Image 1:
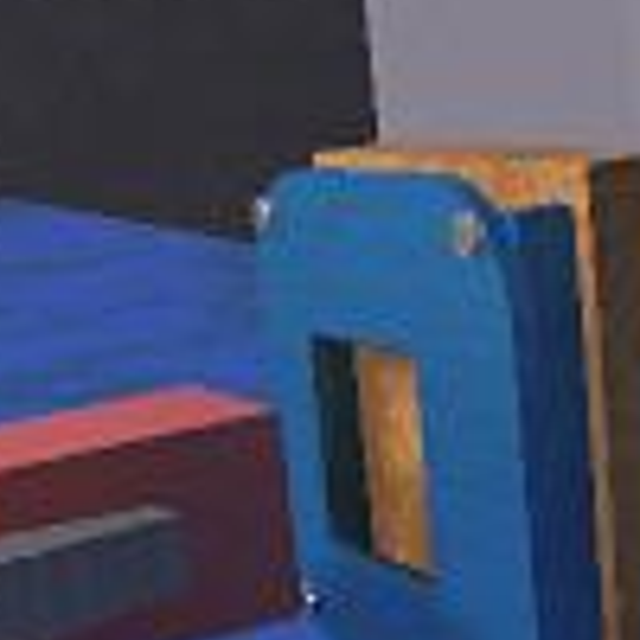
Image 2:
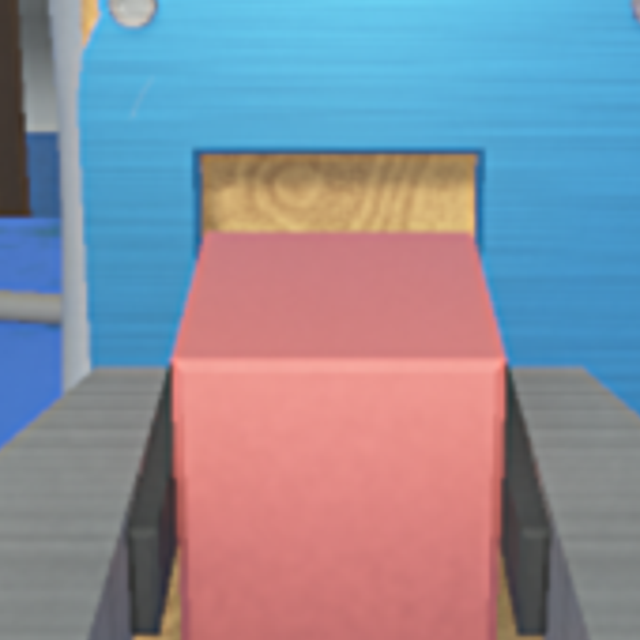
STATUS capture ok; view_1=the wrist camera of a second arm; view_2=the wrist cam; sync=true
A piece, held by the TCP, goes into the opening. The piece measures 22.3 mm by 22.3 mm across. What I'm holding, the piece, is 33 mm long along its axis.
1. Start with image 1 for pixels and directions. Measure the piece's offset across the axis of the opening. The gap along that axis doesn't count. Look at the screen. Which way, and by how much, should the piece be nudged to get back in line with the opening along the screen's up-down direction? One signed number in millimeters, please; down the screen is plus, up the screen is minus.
-1.3 mm
